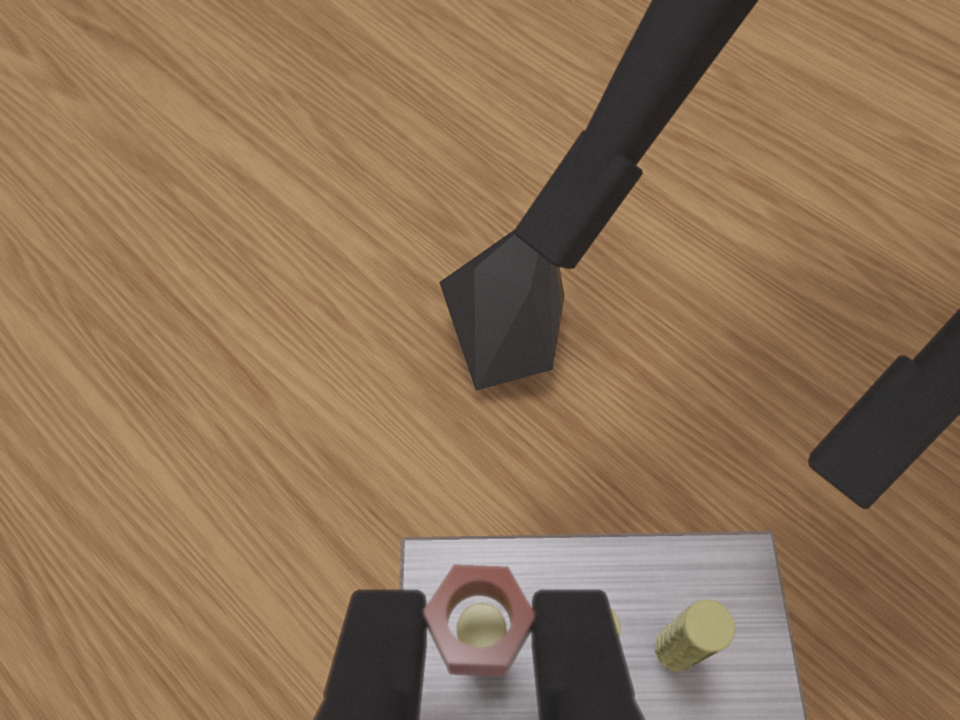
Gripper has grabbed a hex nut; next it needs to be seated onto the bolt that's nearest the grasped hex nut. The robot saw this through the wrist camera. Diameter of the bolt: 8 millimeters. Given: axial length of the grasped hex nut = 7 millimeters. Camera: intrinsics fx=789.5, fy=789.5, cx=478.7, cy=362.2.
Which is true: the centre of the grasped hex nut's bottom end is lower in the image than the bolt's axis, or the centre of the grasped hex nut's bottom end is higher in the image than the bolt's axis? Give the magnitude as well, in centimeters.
lower, 0.2 cm

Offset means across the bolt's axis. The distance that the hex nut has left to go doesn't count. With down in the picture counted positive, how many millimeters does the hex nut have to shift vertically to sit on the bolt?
-2 mm

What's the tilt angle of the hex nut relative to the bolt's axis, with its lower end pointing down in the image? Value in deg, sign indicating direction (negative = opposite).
6

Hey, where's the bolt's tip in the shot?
(481, 628)

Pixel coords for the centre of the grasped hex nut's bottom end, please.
(479, 627)

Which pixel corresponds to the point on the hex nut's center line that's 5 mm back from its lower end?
(479, 617)

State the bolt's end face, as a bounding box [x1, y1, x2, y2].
[456, 603, 506, 654]

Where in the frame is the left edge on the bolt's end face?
(456, 628)

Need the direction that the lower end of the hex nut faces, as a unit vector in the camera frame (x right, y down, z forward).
[0.00, 0.55, 0.83]

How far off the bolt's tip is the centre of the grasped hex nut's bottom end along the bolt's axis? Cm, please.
Unclear from nearly end-on: roughly 0.6 to 1.9 cm. A side view would help.

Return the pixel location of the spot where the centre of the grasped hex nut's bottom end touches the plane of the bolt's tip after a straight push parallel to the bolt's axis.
(481, 640)
